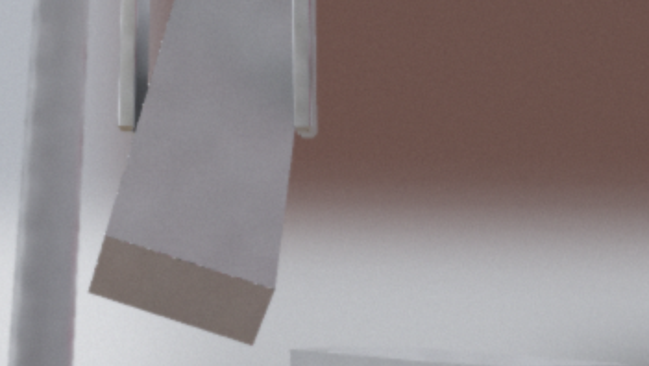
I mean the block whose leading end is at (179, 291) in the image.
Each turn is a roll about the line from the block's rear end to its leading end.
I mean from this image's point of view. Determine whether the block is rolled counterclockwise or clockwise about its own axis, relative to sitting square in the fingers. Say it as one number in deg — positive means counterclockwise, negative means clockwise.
-21
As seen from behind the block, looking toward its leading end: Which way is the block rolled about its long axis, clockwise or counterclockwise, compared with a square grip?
Counterclockwise
